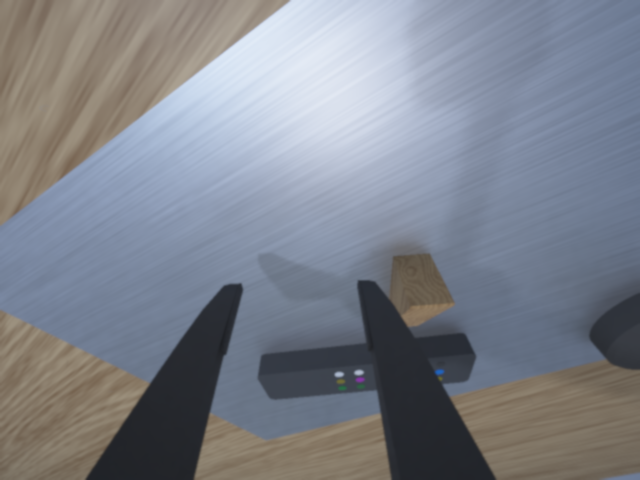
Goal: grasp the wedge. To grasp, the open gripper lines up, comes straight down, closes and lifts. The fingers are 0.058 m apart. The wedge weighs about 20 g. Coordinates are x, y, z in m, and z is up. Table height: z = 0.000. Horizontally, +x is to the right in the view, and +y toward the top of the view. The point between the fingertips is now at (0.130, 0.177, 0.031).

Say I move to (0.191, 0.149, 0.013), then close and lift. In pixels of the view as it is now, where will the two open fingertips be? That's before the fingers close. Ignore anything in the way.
(354, 293) and (446, 291)

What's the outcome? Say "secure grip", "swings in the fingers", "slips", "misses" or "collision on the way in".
secure grip
